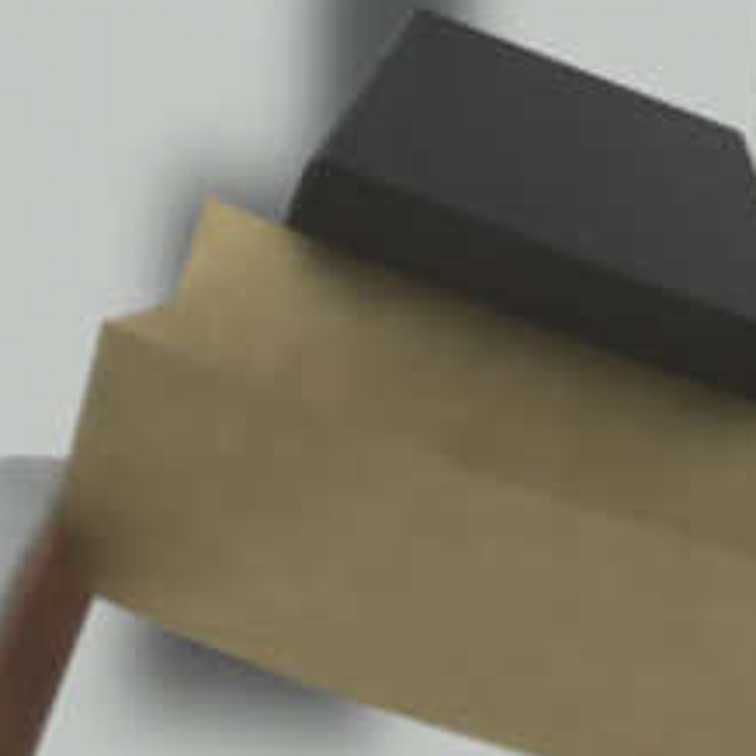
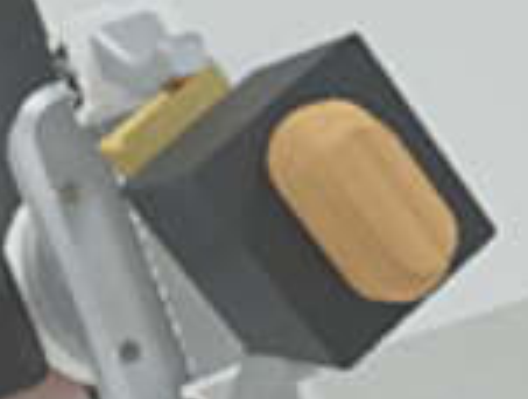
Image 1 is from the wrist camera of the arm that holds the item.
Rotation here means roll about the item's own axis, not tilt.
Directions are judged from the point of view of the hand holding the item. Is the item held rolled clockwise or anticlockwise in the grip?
clockwise
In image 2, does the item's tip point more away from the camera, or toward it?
toward
